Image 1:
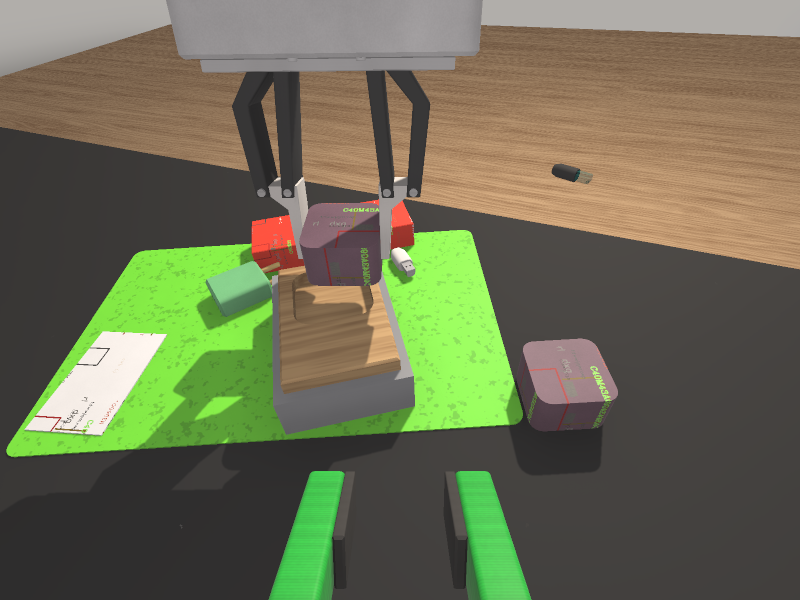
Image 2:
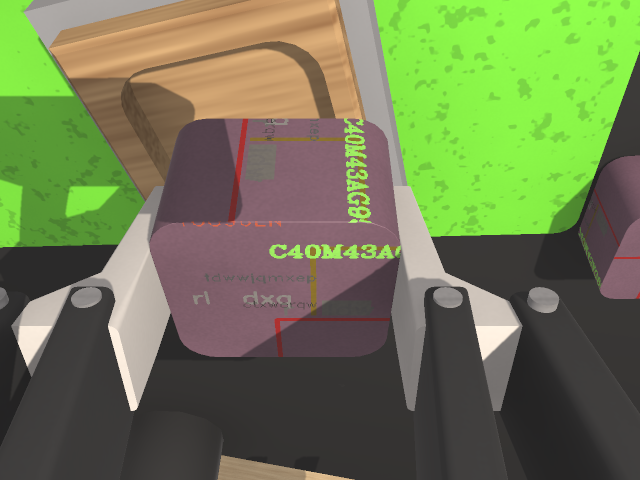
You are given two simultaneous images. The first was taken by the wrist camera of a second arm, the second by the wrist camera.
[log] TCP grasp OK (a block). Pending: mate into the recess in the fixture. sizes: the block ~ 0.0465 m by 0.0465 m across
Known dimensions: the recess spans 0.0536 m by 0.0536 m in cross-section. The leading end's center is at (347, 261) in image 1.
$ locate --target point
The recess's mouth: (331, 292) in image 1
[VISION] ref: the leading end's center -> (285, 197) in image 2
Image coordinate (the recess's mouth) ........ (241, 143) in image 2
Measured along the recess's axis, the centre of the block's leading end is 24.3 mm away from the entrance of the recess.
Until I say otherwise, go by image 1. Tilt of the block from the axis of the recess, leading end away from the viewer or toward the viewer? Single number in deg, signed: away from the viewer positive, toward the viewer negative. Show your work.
If it were straight, the block would be seen about 52° from end-on
It's seen about 50° from end-on
Its rear end leans 52 - 50 = 2° toward the viewer, so its leading end points away from the viewer
Final answer: 2
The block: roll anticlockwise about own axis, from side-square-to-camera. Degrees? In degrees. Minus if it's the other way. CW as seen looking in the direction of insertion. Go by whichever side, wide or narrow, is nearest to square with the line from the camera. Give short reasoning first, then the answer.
Across its leading end, its midline runs from (312, 261) to (382, 261)
Square to the camera, that would run from (311, 266) to (382, 257)
So it's rolled about 11° clockwise
Final answer: -11
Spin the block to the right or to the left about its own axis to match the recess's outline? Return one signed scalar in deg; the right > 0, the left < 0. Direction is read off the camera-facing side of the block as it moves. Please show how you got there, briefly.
Across its leading end, its midline runs from (312, 261) to (382, 261)
Matched to the recess, that would run from (311, 267) to (381, 256)
So it's rolled about 14° to the left
Final answer: 14
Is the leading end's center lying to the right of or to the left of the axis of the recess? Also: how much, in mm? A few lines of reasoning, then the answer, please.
Leading end at (347, 261), recess at (331, 292)
Gap along the axis ≈ 24.3 mm
Pushed straight in, it lands at (351, 289)
Its miss has a component of 20.4 px to the right
Scale that way ≈ 1.45 px/mm
Offset = 20.4 / 1.45 = 14.1 mm
Final answer: 14.1 mm right
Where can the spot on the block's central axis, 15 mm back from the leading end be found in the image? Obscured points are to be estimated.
(344, 243)
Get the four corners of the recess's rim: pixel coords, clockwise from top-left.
(291, 274), (363, 262), (376, 311), (294, 327)
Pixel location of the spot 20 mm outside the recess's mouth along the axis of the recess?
(326, 269)
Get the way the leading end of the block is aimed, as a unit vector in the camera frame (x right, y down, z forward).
[0.02, 0.70, 0.71]
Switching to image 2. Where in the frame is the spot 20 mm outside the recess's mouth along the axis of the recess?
(231, 193)
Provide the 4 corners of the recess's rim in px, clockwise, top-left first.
(103, 78), (312, 31), (357, 198), (190, 225)
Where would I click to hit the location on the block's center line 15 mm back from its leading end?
(282, 245)
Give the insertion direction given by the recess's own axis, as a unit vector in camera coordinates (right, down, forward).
[0.03, -0.73, 0.68]
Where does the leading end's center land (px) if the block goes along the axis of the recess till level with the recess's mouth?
(292, 136)
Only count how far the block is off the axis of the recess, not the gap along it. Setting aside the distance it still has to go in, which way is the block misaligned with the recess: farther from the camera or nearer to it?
Nearer
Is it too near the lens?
Yes
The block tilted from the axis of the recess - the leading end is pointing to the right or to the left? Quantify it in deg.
2° left
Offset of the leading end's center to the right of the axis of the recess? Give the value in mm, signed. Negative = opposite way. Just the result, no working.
13.0
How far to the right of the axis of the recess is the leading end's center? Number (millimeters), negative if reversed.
13.0
